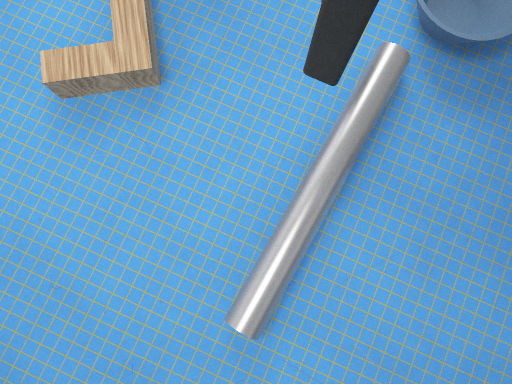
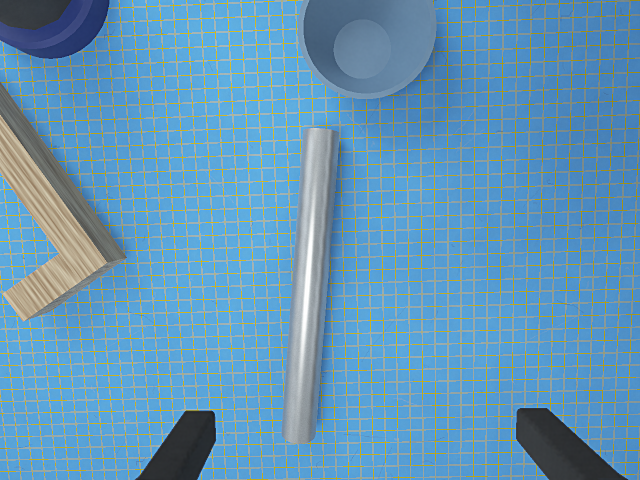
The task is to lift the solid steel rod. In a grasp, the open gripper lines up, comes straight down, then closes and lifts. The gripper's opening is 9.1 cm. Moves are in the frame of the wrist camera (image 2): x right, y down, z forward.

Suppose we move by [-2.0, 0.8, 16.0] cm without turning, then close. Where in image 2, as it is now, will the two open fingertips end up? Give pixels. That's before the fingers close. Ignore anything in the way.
[248, 329] and [373, 327]

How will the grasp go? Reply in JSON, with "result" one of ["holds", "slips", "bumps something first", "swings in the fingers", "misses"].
{"result": "swings in the fingers"}

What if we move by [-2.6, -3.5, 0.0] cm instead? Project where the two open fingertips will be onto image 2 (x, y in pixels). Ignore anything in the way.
[130, 312] and [428, 308]

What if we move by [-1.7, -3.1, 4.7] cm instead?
[207, 302] and [419, 299]
